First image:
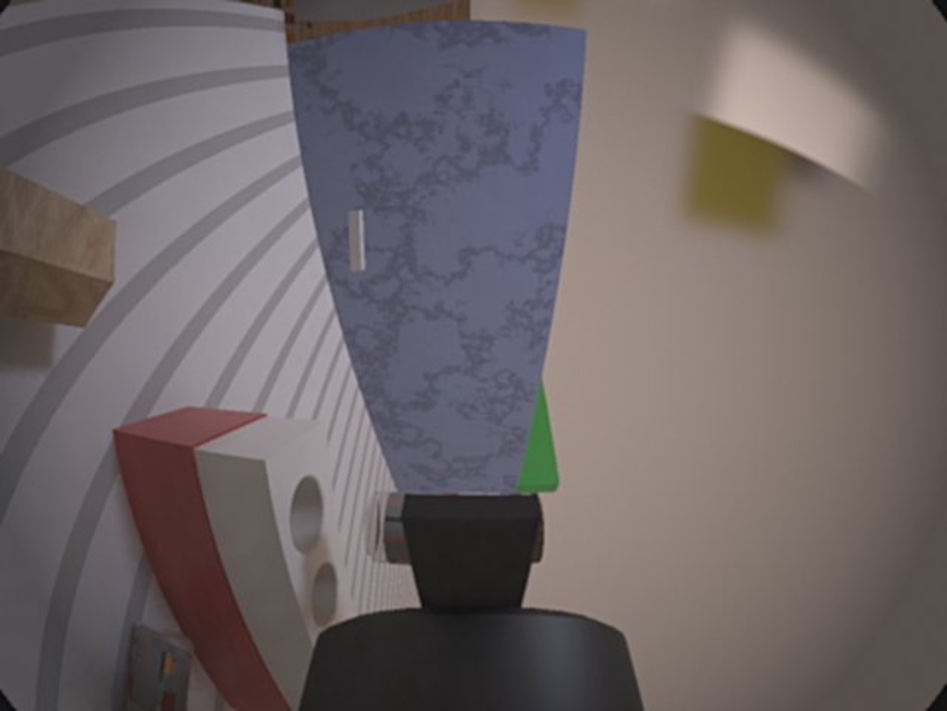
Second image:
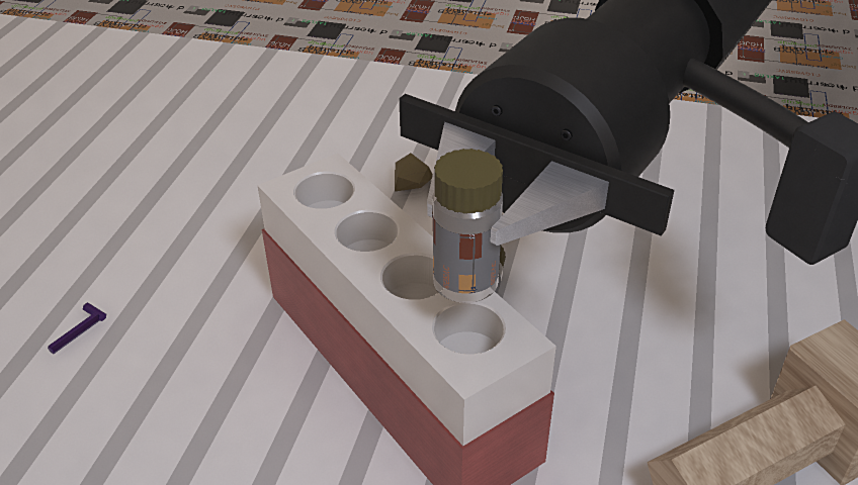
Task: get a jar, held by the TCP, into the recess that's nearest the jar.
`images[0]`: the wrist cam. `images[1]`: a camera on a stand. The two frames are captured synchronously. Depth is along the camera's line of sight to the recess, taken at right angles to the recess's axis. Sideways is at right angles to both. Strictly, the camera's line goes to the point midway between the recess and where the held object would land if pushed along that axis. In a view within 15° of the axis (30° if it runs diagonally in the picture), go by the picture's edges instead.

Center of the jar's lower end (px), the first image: (372, 526)
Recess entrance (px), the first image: (309, 515)
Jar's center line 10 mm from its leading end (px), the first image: (398, 528)
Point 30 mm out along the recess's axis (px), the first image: (382, 523)
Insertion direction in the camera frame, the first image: [-1.00, 0.00, 0.00]
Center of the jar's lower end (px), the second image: (465, 283)
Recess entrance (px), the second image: (468, 326)
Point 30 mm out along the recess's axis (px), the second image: (470, 278)
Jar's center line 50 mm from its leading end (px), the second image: (467, 191)
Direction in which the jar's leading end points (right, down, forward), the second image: [0.01, 0.76, 0.65]
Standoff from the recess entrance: 25.9 mm
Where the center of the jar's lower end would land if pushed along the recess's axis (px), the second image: (464, 325)
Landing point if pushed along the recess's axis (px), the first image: (310, 519)

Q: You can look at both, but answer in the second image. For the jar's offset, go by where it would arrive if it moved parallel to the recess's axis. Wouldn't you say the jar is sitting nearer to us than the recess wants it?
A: No
